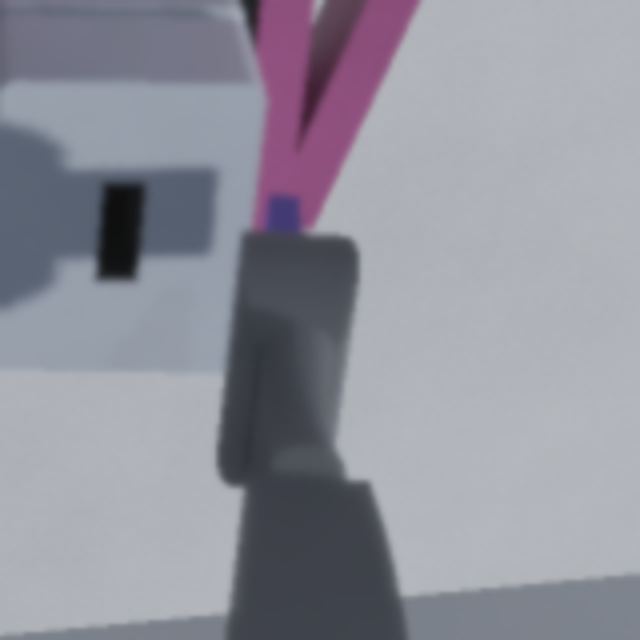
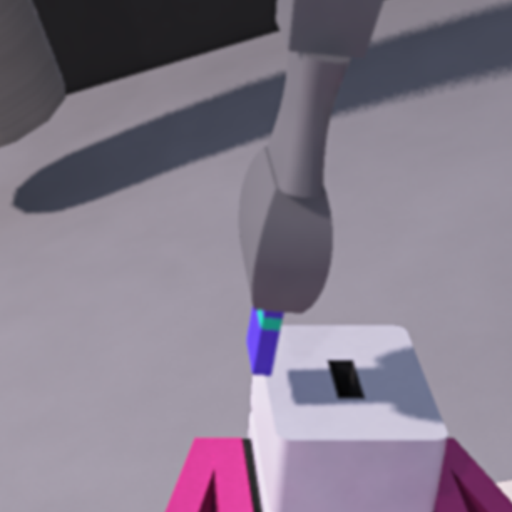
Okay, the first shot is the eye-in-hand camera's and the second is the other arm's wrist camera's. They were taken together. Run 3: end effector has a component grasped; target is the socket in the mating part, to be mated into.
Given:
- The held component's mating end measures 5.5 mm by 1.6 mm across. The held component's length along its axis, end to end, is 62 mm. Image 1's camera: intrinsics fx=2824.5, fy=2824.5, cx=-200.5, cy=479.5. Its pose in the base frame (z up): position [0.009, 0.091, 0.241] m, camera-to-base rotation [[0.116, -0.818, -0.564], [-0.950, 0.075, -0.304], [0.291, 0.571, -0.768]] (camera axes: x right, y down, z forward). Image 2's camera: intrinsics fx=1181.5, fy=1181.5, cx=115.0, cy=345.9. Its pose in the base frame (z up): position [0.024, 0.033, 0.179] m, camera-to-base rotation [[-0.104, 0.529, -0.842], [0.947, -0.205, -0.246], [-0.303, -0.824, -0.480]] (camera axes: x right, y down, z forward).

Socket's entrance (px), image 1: (120, 232)
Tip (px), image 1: (277, 237)
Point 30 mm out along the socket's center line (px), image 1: (174, 557)
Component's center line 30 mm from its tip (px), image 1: (299, 571)
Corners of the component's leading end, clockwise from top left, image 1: (268, 191), (299, 193), (287, 283), (257, 281)
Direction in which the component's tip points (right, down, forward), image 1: [0.11, -0.56, 0.82]
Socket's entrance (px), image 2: (345, 378)
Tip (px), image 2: (258, 359)
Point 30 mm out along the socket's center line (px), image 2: (387, 42)
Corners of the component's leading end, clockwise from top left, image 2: (246, 341), (264, 343), (271, 377), (252, 376)
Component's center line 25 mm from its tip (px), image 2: (311, 76)
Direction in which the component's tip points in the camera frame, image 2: [-0.09, 0.84, 0.53]
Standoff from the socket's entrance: 3.0 mm
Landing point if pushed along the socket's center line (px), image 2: (256, 388)
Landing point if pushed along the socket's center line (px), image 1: (270, 210)
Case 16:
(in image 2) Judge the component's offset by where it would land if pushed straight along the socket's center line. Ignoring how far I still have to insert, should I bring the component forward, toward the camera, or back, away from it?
I should bring it back.
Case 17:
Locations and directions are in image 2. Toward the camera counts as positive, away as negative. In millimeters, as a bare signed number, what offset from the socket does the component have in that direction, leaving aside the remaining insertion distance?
3.0
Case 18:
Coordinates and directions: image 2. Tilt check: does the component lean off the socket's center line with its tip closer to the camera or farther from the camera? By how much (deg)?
Closer, 1.1 degrees
